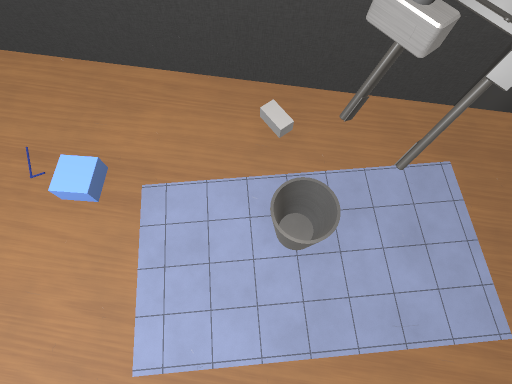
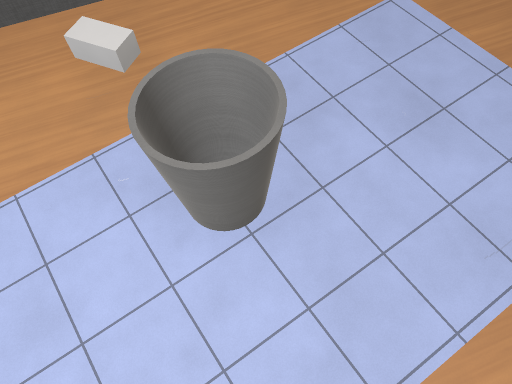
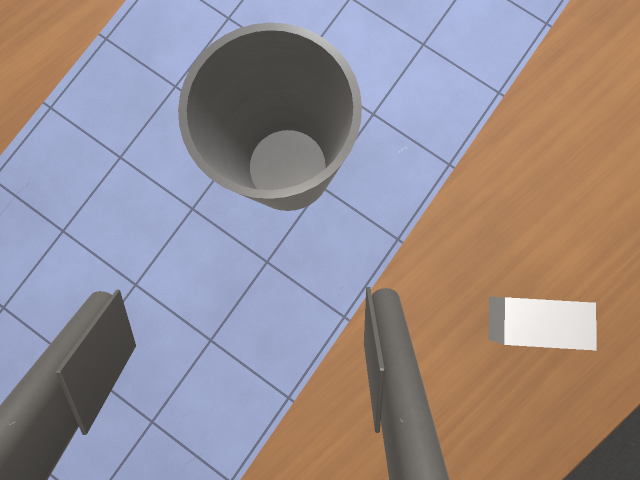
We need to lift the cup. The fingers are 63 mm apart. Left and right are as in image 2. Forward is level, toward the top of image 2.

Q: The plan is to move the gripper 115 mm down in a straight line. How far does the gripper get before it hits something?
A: All the way
